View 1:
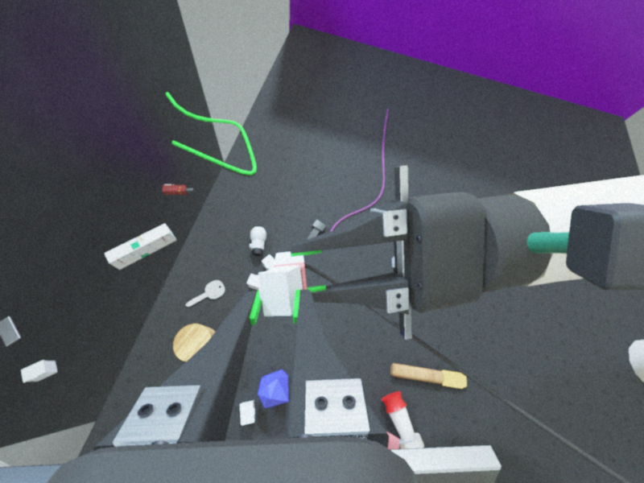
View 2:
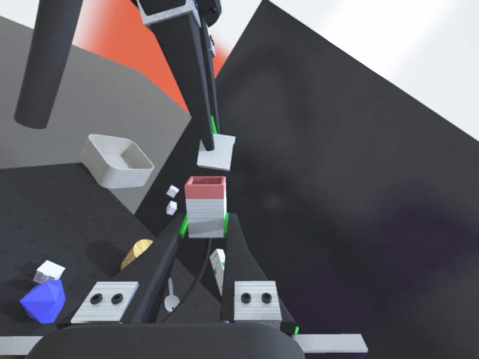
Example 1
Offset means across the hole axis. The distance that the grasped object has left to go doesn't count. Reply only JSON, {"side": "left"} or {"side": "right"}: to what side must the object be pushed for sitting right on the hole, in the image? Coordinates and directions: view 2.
{"side": "left"}

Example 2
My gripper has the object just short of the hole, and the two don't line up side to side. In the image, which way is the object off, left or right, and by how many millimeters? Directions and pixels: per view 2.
Right, 5.6 mm

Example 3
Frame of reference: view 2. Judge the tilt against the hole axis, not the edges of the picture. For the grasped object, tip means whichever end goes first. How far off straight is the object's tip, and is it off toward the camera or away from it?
19°, toward the camera

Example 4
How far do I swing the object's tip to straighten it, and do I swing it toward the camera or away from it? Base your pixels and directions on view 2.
19°, away from the camera

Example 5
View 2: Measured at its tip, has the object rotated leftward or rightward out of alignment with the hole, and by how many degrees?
Leftward, 10°

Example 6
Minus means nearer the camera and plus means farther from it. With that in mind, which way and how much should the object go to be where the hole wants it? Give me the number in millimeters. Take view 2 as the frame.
+1.0 mm

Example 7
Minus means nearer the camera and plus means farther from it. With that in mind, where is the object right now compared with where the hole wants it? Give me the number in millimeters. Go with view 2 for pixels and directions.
-1.0 mm

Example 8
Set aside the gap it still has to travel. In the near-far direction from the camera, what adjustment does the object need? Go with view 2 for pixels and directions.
Move it farther from the camera.
